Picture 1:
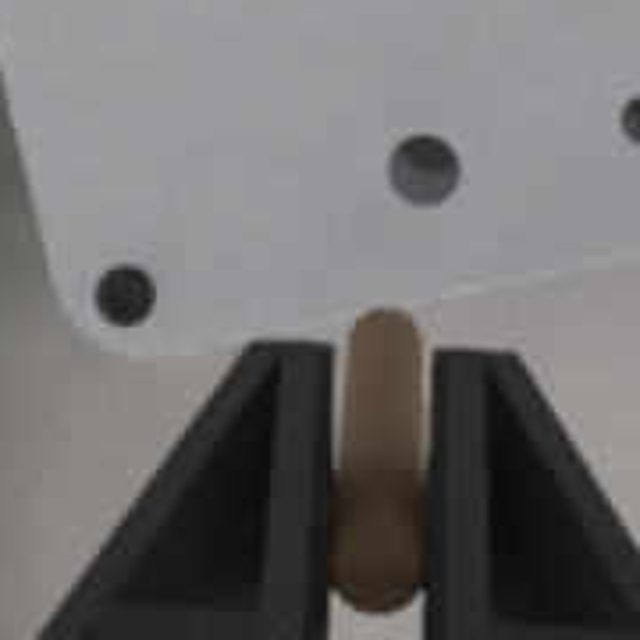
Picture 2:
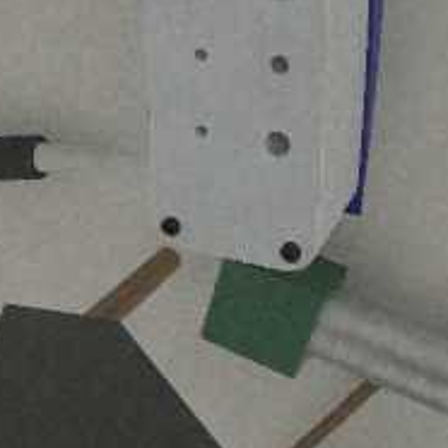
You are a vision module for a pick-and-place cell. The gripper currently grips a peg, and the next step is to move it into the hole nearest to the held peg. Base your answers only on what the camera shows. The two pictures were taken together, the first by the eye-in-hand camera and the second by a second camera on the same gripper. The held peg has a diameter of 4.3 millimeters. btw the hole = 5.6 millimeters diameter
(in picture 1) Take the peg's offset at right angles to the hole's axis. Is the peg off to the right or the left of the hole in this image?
The right
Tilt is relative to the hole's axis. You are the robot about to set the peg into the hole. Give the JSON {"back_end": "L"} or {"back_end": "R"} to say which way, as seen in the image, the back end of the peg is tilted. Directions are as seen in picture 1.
{"back_end": "R"}
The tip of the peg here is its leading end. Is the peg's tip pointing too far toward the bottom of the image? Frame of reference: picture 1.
Yes
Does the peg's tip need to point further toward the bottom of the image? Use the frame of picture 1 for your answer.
No
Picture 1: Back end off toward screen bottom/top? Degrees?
Toward screen top, 2°
